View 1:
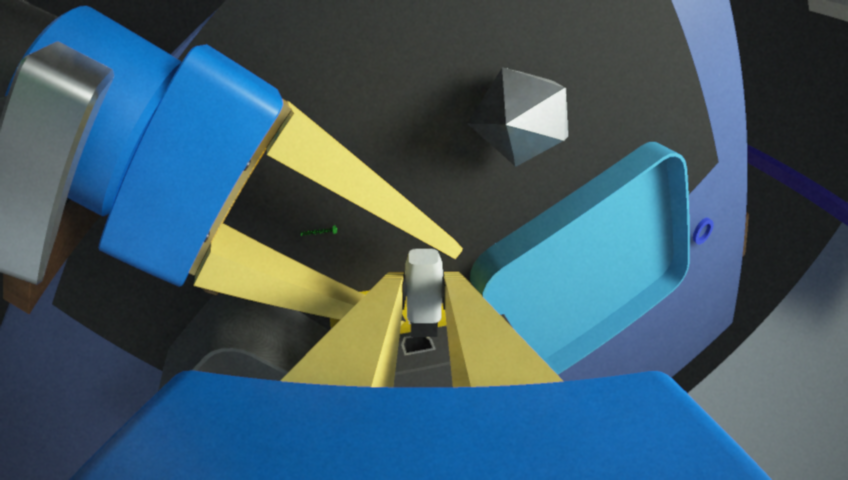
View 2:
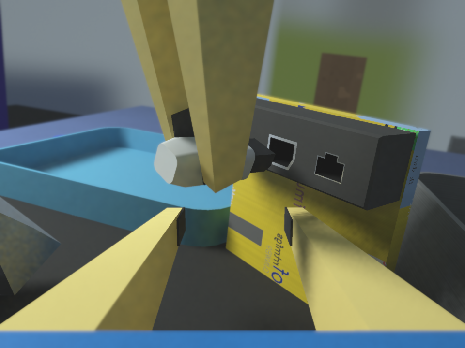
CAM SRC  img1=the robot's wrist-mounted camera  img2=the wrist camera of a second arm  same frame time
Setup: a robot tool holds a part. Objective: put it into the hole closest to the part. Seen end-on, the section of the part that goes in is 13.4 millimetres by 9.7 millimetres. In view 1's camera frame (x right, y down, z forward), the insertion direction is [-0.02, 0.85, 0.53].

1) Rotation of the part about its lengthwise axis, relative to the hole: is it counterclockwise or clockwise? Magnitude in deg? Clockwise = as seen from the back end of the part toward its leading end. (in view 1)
15 degrees clockwise
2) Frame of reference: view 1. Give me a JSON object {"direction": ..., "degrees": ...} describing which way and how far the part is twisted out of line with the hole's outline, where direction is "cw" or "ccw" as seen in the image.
{"direction": "cw", "degrees": 15}
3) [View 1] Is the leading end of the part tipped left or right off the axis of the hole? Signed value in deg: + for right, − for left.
+1
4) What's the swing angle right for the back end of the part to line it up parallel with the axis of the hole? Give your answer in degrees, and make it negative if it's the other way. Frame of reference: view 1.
+1
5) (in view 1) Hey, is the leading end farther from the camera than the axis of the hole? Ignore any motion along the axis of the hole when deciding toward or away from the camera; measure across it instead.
Yes
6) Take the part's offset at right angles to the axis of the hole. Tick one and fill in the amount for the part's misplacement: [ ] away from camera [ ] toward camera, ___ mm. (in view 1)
Away from camera, 3.0 mm
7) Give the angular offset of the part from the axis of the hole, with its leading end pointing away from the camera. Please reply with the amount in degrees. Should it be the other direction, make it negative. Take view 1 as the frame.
+3
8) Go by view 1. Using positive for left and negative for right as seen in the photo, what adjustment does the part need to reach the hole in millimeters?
+3.4 mm
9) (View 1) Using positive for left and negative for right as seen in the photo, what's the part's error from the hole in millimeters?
-3.4 mm
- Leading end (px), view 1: (424, 330)
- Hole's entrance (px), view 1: (417, 343)
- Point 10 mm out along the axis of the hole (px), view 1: (417, 330)
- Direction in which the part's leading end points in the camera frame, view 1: [0.00, 0.82, 0.57]
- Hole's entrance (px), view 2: (280, 152)
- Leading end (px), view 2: (261, 155)
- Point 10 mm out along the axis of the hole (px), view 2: (263, 154)
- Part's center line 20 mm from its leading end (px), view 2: (226, 158)
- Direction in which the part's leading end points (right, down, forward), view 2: [0.73, -0.09, 0.67]
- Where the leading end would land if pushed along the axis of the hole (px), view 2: (273, 154)
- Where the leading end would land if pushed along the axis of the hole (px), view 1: (423, 339)
